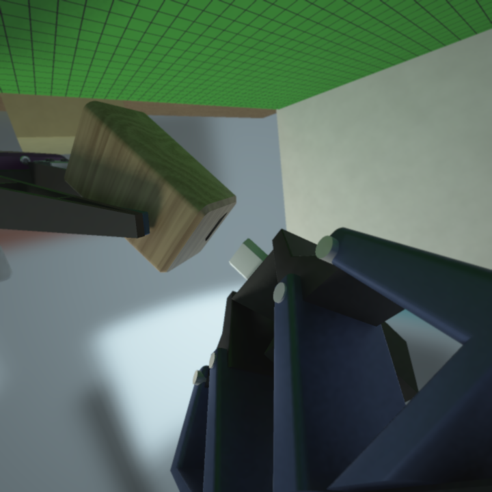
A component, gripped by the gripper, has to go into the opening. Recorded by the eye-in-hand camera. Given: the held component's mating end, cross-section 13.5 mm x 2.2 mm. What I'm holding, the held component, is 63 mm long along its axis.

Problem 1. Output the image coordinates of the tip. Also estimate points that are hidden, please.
(237, 251)
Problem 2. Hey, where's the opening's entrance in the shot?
(214, 227)
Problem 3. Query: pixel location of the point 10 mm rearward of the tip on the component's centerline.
(257, 270)
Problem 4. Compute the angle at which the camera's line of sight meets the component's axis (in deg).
79°
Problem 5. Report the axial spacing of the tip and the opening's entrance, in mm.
11.8 mm
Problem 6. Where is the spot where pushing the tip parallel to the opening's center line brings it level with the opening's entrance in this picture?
(213, 229)
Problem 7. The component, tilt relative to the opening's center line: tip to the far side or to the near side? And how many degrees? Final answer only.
Far side, 6°
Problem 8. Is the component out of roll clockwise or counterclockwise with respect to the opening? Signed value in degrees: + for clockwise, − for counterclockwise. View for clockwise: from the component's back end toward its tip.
0
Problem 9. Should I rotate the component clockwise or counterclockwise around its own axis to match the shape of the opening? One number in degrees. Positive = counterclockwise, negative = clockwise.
0
